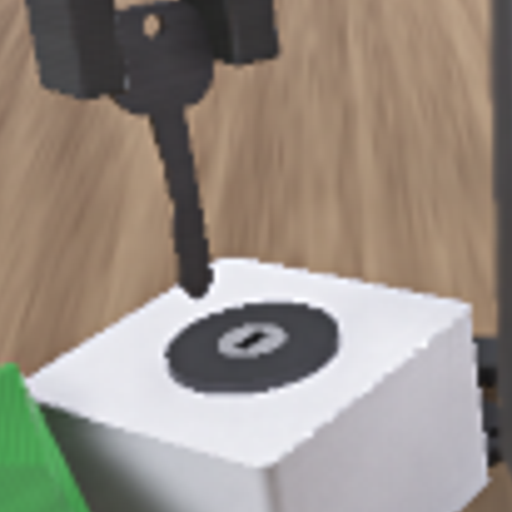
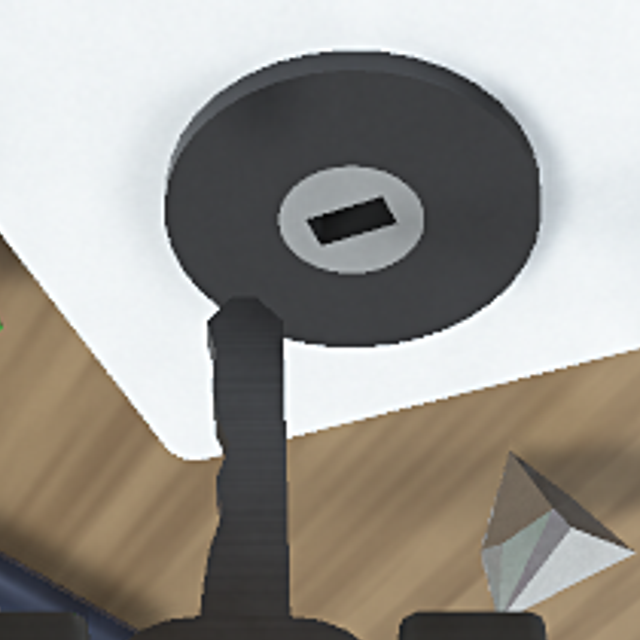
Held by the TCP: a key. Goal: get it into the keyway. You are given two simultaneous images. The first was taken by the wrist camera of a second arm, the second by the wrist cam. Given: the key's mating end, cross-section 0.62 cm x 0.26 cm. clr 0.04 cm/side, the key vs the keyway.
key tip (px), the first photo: [197, 298]
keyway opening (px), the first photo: [252, 340]
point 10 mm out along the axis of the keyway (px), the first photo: [243, 290]
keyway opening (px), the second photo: [351, 221]
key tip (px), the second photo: [243, 309]
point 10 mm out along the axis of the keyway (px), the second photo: [349, 307]
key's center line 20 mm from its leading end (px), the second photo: [243, 486]
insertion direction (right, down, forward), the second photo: [0.05, -0.80, 0.60]
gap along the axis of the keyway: 11.1 mm
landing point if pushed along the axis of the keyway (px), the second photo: [250, 212]
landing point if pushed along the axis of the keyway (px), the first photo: [207, 354]
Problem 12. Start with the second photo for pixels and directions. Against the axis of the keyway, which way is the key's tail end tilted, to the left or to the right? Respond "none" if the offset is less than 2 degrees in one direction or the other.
right
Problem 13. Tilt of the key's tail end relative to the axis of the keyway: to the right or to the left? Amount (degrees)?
3 degrees right
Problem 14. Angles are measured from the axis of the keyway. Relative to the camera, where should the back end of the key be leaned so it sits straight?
Away from the camera
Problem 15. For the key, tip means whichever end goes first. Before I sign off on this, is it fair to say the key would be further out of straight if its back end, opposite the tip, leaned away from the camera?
No
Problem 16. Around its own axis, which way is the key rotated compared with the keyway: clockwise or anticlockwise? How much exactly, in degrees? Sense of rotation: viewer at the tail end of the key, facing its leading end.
25 degrees clockwise
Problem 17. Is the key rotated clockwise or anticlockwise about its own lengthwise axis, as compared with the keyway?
clockwise
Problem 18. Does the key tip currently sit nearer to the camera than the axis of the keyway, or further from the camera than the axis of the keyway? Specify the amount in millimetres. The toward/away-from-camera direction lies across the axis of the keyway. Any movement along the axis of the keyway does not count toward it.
0.5 mm nearer
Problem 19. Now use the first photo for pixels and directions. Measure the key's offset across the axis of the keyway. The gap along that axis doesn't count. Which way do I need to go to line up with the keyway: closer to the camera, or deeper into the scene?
Deeper into the scene.
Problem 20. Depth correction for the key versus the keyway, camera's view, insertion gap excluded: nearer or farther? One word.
farther
